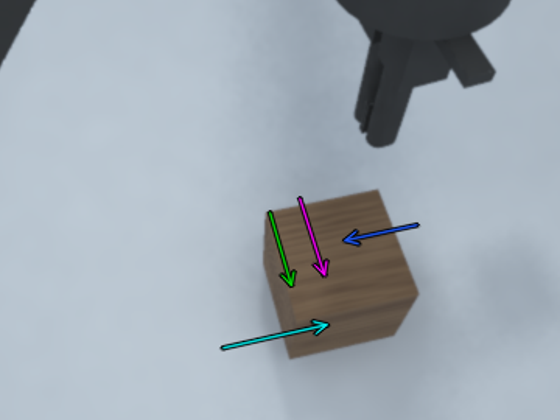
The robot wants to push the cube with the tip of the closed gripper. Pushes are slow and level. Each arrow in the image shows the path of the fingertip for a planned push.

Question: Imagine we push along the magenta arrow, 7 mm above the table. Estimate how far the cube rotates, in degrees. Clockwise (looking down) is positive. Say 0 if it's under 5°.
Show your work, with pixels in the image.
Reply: The push goes from (299, 198) to (324, 274).
In the image, it goes mostly down.
The center of mass is at (332, 276). Projected to the push's height, it's at (327, 293).
The push's line passes through the center of mass.
Pushing down, through the center of mass, slides it with almost no turn.
Answer: 0
